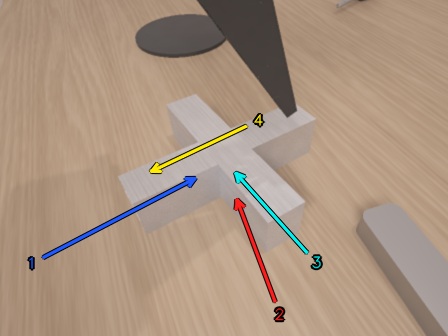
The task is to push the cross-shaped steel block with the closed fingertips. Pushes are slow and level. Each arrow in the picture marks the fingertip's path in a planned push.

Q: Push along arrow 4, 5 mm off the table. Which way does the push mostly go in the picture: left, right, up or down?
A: left

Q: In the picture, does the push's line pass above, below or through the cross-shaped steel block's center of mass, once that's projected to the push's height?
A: Above it

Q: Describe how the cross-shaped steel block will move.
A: It slides, and turns counterclockwise by about 55° (seen from above).
